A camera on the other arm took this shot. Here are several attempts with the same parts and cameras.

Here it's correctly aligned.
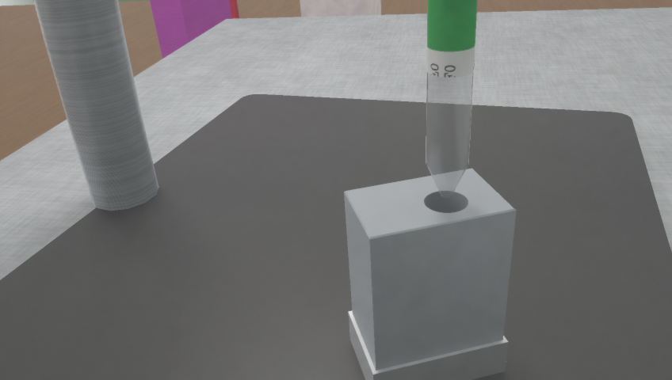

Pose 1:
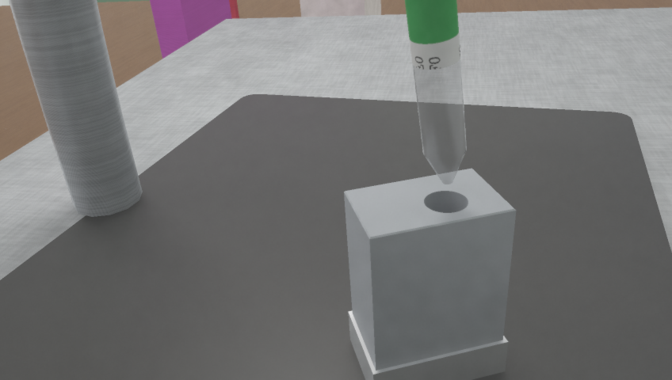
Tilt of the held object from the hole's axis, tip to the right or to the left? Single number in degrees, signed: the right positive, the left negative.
6

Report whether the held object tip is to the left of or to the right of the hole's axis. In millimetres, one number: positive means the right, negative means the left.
0.4

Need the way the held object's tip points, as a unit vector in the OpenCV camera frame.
[0.19, 0.81, 0.56]
